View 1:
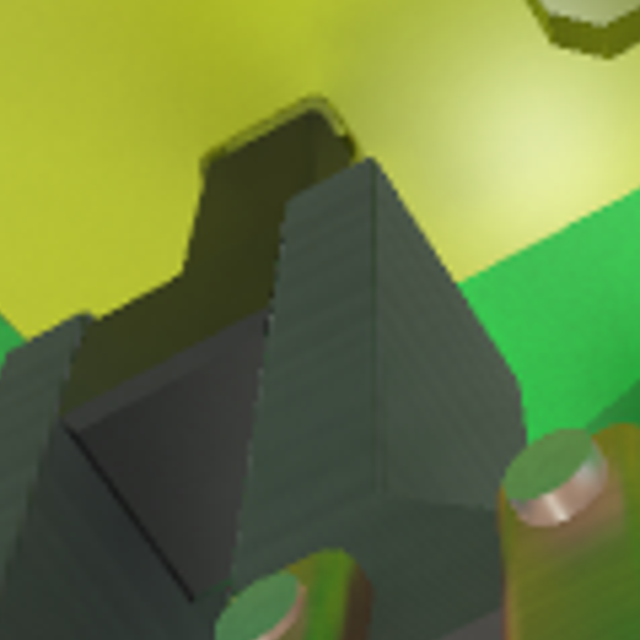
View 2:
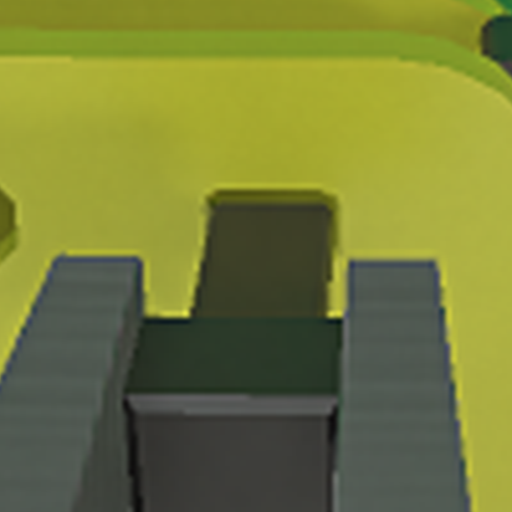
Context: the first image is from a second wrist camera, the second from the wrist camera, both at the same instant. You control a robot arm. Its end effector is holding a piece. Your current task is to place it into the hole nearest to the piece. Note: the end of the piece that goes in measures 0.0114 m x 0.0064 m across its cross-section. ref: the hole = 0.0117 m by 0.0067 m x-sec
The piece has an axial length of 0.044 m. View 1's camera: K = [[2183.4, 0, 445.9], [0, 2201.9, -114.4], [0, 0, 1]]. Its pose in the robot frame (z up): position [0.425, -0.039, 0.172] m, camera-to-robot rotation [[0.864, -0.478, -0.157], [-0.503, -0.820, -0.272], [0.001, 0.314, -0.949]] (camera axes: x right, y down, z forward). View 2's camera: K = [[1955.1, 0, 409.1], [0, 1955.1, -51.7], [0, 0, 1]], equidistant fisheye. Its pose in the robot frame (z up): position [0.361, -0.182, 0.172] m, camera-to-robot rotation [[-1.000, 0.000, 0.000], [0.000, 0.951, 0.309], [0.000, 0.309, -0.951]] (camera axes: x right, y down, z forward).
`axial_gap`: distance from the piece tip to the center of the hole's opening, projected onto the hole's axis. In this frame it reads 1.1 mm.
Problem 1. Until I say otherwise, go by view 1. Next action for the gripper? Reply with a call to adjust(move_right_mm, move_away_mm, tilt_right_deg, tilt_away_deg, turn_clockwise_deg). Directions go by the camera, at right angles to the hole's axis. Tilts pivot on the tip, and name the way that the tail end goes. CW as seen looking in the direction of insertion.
adjust(0.1, -0.1, 0, 0, 0)

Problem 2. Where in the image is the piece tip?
(278, 167)

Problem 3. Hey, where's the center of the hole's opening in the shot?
(280, 161)

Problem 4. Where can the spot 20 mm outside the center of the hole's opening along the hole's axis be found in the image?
(261, 278)

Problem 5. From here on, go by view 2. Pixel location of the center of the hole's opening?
(272, 227)

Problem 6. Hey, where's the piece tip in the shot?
(272, 233)

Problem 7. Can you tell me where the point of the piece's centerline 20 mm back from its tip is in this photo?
(257, 338)

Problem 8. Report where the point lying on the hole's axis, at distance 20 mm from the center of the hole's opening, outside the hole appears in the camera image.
(257, 331)

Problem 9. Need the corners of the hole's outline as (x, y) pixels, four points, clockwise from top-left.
(209, 195), (334, 196), (335, 259), (211, 258)

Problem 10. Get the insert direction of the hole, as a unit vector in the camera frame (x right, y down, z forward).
[0.00, -0.31, 0.95]

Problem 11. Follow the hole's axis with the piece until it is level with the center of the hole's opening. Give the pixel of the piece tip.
(273, 227)

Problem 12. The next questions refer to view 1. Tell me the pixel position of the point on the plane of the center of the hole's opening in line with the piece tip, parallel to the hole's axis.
(279, 161)

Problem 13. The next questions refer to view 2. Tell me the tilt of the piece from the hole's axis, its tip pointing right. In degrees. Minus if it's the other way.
0
